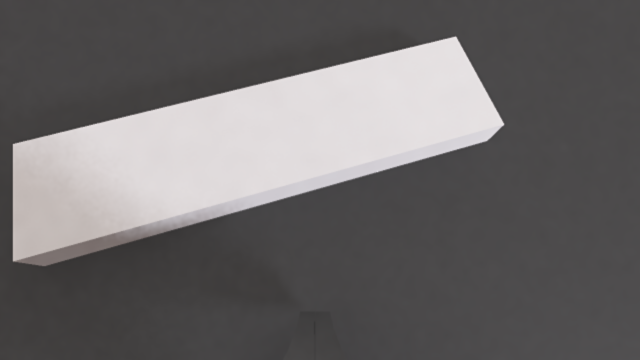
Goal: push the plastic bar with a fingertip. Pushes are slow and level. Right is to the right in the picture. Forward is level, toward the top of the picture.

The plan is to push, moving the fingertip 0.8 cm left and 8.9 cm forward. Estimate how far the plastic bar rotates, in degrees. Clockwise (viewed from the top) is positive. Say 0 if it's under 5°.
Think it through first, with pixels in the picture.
The push goes from [315, 319] to [297, 88].
In the picture, it goes mostly up.
The center of mass is at [266, 142].
The push's line passes right of the center of mass.
Pushing up, right of the center of mass, turns it counterclockwise.
Answer: -28

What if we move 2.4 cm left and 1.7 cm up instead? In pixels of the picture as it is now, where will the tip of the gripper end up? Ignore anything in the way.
[229, 321]
